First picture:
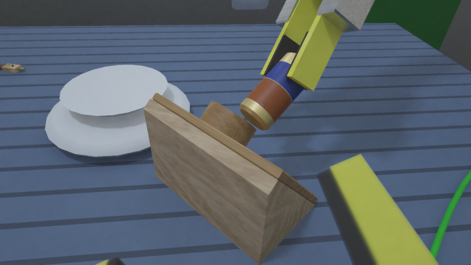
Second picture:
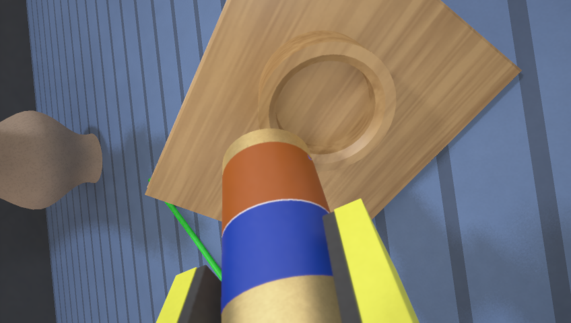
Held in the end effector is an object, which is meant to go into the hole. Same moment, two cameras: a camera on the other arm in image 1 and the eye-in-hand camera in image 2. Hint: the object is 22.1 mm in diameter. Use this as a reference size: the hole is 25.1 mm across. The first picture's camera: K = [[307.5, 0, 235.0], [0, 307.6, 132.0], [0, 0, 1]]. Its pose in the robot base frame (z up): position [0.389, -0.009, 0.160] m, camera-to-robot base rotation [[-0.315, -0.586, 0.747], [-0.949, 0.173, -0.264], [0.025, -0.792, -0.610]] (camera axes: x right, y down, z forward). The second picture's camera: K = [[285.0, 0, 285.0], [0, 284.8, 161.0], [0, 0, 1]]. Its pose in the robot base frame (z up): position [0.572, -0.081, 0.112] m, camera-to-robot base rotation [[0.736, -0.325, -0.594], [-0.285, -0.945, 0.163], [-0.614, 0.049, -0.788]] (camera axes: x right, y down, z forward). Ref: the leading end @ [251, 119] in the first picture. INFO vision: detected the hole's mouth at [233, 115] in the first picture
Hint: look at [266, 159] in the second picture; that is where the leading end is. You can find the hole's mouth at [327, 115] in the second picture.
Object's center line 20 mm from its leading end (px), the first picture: [273, 95]
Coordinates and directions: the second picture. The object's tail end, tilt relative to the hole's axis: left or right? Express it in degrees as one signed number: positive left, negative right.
-3
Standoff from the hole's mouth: 2.2 mm
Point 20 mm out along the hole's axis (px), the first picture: [250, 89]
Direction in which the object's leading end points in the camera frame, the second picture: [-0.16, -0.67, 0.73]
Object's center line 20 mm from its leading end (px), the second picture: [277, 223]
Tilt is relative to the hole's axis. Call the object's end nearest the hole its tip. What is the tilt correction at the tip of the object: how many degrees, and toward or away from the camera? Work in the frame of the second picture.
10° away from the camera
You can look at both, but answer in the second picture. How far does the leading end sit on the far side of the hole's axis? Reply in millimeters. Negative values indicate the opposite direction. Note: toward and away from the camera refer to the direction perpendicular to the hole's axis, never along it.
+7.6
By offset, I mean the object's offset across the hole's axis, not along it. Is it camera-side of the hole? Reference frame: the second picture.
No.
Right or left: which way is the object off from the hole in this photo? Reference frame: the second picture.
It's off to the left.
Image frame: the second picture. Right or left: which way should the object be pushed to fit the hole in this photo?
It should be pushed to the right.
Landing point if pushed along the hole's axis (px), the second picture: [266, 154]
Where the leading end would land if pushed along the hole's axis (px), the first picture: [249, 122]
